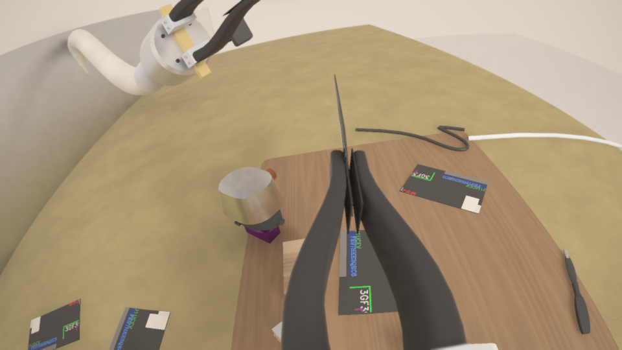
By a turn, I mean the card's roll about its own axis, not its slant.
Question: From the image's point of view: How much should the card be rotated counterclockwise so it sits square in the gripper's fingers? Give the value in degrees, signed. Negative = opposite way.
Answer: -9
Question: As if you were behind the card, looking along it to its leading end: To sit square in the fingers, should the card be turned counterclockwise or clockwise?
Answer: Clockwise
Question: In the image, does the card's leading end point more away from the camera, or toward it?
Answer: Away
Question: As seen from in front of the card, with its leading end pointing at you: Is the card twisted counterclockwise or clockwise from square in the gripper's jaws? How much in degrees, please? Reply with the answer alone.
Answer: 9 degrees clockwise
